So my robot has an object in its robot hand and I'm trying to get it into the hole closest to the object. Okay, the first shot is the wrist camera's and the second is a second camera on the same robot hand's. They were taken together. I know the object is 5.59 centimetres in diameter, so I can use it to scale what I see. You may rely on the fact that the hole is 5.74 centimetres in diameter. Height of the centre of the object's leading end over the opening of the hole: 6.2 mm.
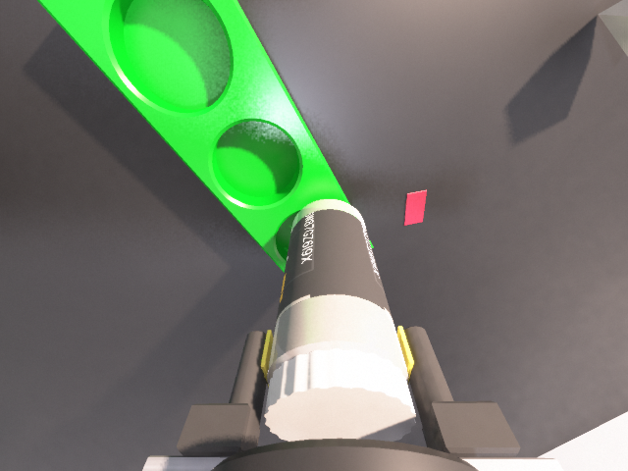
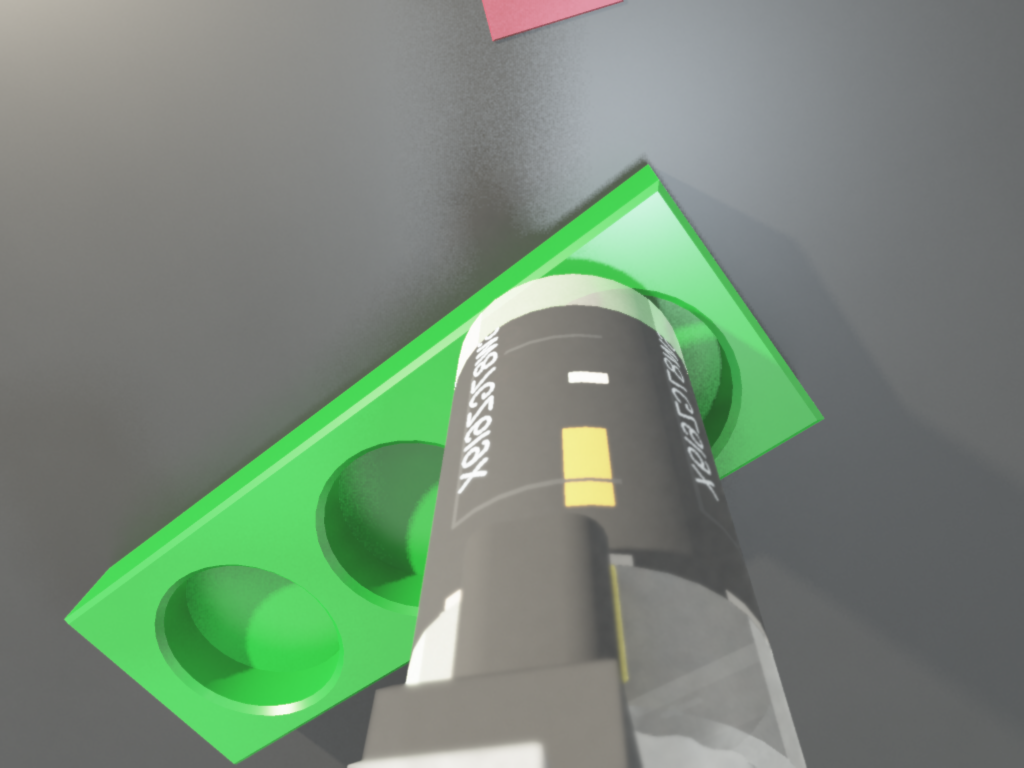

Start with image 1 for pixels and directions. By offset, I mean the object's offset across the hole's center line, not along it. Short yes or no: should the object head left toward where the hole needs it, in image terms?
Yes
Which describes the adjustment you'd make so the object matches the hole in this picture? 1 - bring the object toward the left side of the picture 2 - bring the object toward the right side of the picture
1
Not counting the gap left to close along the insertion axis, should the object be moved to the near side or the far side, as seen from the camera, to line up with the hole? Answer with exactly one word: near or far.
far
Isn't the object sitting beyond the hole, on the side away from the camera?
No
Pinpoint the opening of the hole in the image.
(311, 241)
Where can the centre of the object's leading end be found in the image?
(328, 230)
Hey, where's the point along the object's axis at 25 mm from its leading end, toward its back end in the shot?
(329, 250)
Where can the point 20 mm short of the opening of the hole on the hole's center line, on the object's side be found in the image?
(315, 256)
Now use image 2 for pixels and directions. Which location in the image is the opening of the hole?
(623, 400)
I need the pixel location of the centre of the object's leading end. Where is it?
(569, 371)
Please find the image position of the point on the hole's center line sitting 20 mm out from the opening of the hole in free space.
(629, 434)
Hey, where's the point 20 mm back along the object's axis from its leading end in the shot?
(572, 417)
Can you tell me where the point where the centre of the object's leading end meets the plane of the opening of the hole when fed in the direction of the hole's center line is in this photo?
(569, 362)
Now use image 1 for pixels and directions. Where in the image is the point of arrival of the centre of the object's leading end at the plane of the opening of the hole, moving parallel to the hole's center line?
(326, 226)
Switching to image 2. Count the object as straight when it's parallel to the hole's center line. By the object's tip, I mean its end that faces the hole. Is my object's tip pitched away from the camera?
No.
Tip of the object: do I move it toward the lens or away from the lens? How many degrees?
Away from the lens, 10°
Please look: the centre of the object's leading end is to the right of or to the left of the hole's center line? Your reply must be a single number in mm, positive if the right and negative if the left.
-13.3
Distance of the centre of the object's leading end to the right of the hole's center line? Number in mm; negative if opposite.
-13.3
